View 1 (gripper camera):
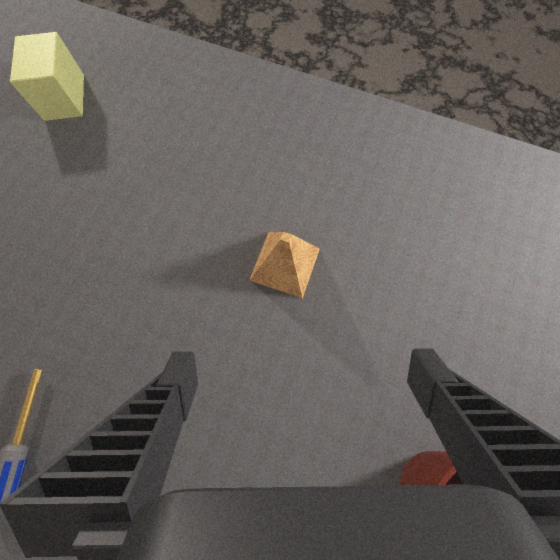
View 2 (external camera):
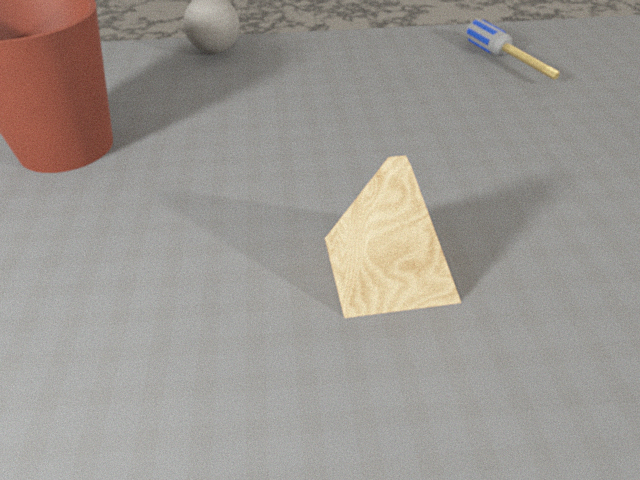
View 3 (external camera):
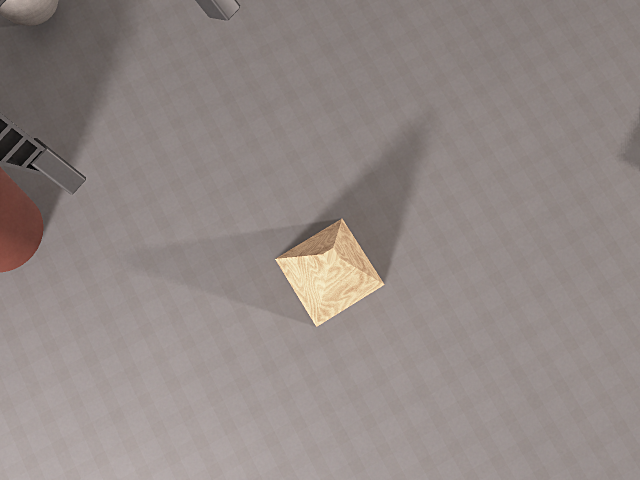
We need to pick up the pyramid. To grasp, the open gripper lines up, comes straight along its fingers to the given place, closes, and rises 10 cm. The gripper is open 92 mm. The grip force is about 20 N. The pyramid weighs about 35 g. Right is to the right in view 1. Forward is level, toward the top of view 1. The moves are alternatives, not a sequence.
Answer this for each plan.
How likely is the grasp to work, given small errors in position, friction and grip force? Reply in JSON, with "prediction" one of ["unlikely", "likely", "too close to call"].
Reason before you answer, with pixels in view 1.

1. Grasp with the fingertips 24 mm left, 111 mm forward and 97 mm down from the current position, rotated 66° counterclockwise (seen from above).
Open fingertips: (237, 281) and (284, 187)
Their height above the table: 43 mm
Way in: clear.
The fingers overlap it by 27 mm from their tips.
They meet a corner or a slope.
That's too steep for friction to hold.
Answer: {"prediction": "unlikely"}

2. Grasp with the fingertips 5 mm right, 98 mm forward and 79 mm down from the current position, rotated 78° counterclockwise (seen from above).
Open fingertips: (288, 296) and (310, 185)
Their height above the table: 61 mm
Way in: clear.
Between the pads: nothing. They close 6 mm short of it.
Answer: {"prediction": "unlikely"}

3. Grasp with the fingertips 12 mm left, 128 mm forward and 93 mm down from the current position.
Open fingertips: (221, 212) and (333, 210)
Their height above the table: 47 mm
Way in: clear.
Between the pads: nothing. They close 3 mm to the side of it.
Answer: {"prediction": "unlikely"}
